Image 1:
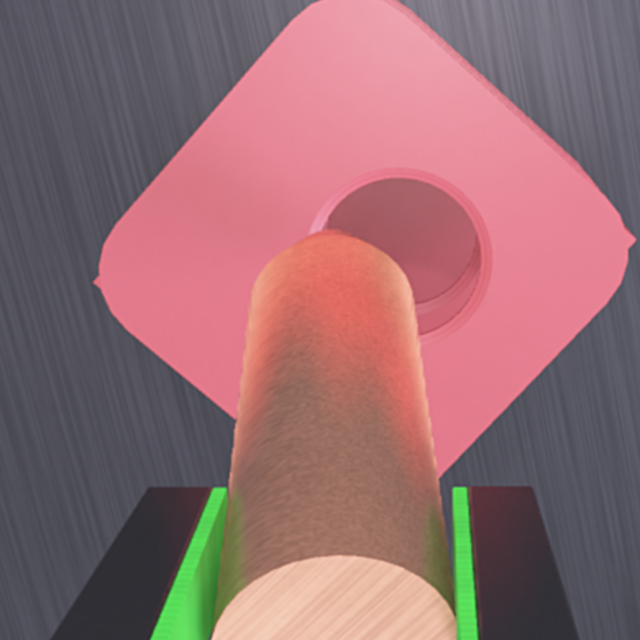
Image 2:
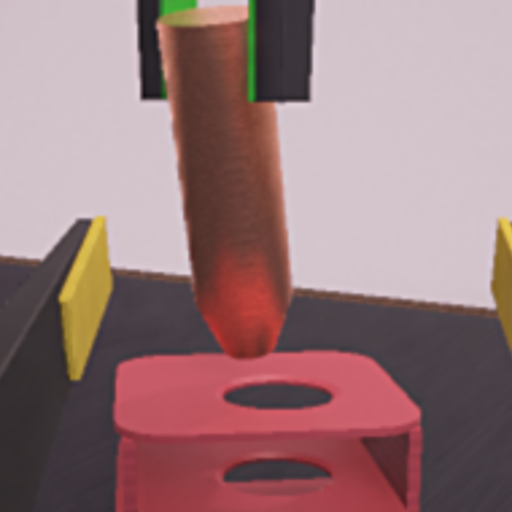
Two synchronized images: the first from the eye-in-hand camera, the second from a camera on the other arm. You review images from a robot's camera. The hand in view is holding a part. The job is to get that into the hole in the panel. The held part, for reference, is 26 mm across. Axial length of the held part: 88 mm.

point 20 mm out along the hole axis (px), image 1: (395, 288)
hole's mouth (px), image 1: (398, 260)

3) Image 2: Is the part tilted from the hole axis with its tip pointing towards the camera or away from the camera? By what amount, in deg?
away, 14°

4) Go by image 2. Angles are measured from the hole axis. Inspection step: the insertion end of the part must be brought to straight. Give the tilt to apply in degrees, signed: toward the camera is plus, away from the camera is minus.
14°

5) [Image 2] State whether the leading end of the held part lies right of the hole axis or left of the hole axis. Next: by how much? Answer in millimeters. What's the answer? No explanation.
left, 8 mm
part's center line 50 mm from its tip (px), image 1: (333, 439)
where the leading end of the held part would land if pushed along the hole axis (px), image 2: (249, 382)
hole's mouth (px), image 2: (278, 391)
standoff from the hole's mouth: 10 mm
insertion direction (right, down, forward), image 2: [-0.01, 0.99, 0.17]

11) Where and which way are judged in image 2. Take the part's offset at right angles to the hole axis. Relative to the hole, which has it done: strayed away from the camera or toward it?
away
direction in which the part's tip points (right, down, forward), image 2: [0.08, 0.91, 0.40]
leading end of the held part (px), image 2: (249, 347)
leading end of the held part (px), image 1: (331, 265)
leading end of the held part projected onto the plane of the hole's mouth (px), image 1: (335, 252)
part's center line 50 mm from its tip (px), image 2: (229, 170)
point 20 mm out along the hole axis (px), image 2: (278, 316)
